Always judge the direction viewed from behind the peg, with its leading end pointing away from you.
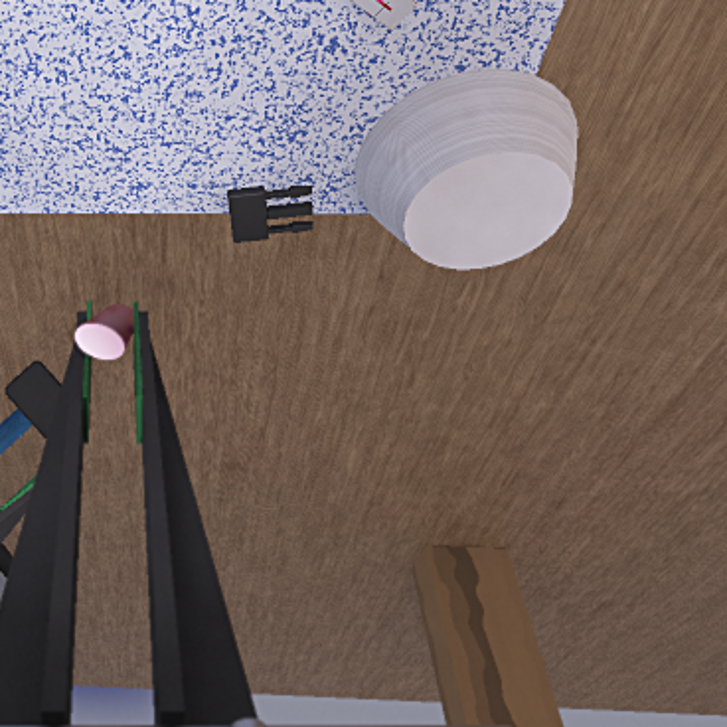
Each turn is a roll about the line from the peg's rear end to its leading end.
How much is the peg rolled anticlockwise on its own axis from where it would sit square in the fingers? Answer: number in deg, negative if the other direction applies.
-22.0
